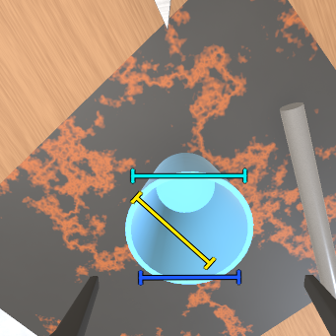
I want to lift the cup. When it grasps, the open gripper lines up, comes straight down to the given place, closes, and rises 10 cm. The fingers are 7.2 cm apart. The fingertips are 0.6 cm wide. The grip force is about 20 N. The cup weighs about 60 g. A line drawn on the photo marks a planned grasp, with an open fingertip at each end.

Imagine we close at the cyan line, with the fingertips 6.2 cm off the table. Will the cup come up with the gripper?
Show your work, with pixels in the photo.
Open fingertips: (132, 175) and (244, 175)
Way in: clear.
The fingers overlap it by 1.6 cm from their tips.
They meet a corner or a slope.
That's too steep for friction to hold.
Answer: No
